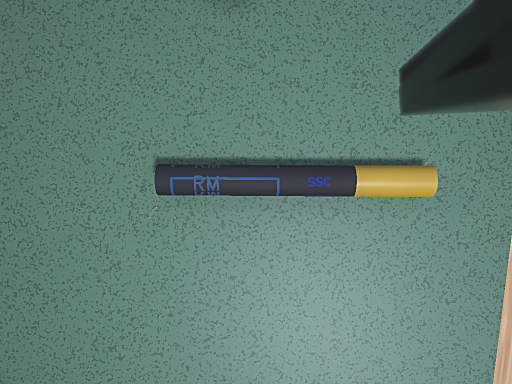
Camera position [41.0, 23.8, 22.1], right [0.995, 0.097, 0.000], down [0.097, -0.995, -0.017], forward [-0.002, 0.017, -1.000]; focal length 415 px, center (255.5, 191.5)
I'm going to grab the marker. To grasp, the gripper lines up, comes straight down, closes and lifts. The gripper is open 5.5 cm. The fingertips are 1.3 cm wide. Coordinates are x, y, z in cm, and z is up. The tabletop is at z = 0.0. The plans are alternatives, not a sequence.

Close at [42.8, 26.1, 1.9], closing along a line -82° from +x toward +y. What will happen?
The fingers miss it, and close on air.

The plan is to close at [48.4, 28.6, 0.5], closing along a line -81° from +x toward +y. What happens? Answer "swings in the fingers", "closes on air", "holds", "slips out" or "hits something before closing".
hits something before closing

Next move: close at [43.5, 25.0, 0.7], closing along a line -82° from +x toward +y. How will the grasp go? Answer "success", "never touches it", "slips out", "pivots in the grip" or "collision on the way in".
success

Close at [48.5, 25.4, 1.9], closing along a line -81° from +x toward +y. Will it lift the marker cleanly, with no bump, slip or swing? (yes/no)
no

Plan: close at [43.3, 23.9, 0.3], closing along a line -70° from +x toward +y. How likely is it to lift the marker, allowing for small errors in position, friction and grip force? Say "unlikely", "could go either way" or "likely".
likely

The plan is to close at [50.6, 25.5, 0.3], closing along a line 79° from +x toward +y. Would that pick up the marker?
No

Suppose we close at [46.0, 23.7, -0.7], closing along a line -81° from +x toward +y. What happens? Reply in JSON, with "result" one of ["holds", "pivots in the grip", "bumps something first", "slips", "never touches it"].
{"result": "bumps something first"}

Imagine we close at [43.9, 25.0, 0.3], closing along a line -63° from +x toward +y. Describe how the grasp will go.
It's held firmly, and lifts cleanly.

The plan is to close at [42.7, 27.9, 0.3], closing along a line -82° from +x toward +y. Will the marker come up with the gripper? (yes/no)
no
